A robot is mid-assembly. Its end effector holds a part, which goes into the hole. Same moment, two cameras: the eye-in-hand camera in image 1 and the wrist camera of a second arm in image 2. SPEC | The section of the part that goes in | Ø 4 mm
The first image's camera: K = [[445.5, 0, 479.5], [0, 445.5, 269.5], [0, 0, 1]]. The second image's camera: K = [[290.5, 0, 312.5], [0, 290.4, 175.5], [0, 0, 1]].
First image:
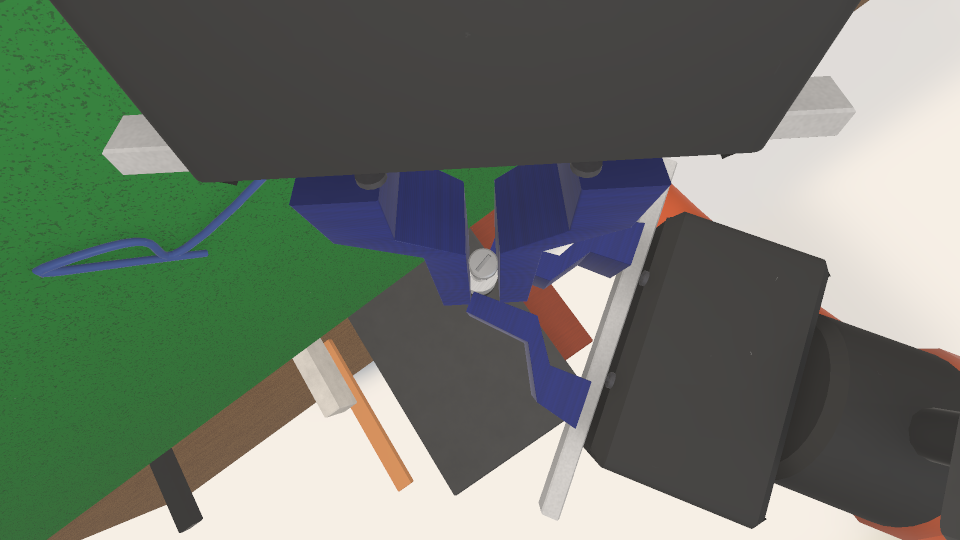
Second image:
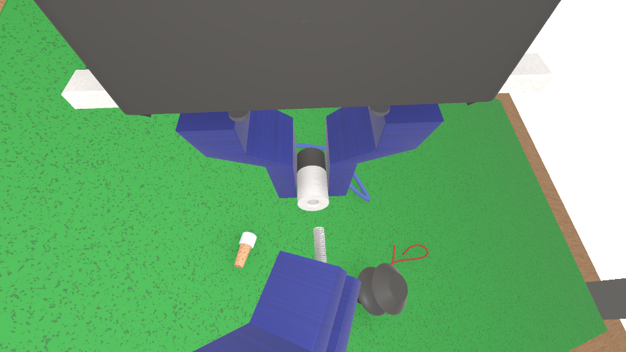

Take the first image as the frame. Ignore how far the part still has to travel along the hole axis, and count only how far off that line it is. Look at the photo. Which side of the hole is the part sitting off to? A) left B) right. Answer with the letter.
B

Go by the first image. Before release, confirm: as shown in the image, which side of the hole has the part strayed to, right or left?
Right

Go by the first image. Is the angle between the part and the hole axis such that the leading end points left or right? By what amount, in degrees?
Right, 1.3°

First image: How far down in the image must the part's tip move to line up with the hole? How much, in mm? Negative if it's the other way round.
-2.0

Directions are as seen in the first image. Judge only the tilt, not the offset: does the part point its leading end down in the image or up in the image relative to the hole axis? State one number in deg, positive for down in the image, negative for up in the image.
0.0

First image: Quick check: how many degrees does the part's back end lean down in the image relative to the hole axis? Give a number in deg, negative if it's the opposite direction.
0.0

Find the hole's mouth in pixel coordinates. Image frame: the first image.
[479, 273]

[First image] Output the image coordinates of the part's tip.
[483, 274]

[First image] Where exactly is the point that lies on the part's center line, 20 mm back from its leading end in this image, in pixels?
[483, 263]

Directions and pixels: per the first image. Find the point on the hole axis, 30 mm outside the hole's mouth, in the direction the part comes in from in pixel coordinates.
[480, 257]

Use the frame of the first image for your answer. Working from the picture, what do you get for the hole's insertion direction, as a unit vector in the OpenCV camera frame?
[-0.01, 0.14, 0.99]

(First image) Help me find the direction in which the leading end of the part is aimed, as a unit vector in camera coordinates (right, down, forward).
[0.02, 0.14, 0.99]

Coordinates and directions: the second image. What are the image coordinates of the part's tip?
[318, 228]

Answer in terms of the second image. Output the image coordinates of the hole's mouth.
[313, 203]

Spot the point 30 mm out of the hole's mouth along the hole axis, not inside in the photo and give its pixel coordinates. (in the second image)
[317, 283]

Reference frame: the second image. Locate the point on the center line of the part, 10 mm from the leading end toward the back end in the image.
[320, 256]

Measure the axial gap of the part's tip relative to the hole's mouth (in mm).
11.6 mm

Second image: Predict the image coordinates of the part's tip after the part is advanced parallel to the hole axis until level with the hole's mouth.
[316, 200]

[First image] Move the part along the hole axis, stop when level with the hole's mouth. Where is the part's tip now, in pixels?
[483, 279]
